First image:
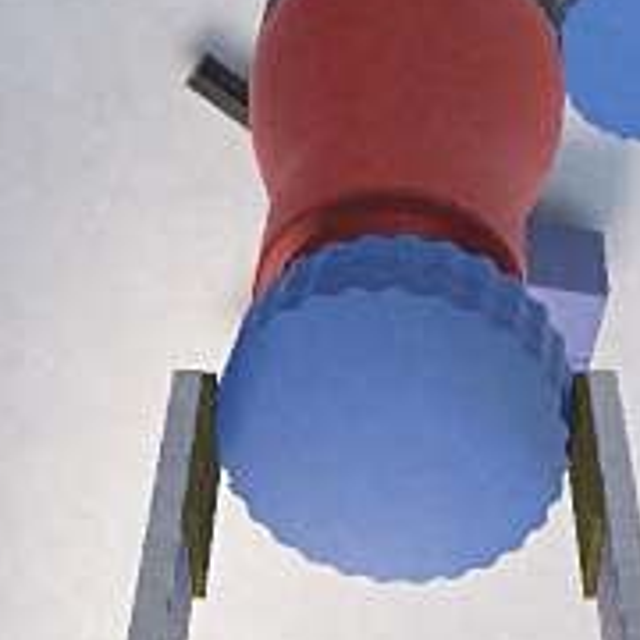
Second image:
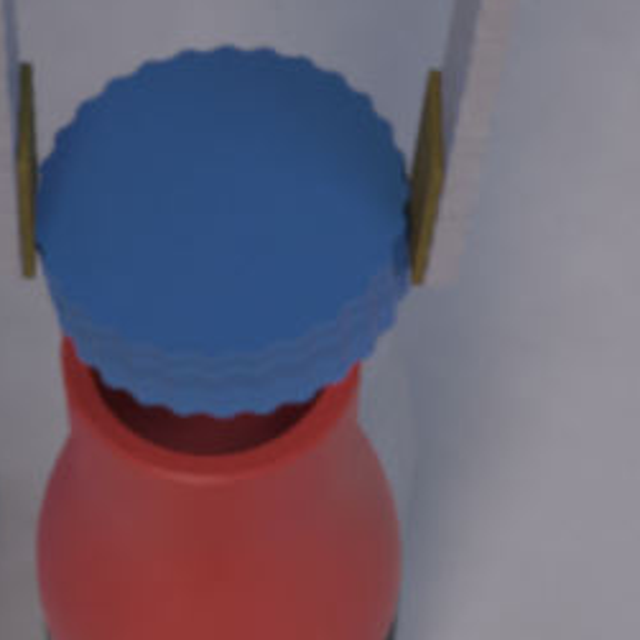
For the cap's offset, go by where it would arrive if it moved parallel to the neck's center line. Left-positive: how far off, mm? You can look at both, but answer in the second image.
-2 mm
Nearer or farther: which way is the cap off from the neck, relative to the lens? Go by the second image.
Farther
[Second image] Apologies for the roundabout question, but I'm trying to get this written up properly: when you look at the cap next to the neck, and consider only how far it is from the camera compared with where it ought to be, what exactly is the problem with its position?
It's too far from the camera
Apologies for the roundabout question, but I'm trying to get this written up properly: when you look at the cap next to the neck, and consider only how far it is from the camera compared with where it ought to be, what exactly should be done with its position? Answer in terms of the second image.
Move it closer to the camera
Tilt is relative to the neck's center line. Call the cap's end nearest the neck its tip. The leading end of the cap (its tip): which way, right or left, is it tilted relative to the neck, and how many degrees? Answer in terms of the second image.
Right, 5°
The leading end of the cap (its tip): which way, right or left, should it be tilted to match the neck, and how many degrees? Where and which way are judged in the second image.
Left, 5°
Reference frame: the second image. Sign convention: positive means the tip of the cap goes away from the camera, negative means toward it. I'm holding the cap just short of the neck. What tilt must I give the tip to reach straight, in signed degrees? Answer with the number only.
4
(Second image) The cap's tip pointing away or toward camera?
toward
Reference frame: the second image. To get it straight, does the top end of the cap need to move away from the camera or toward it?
Toward
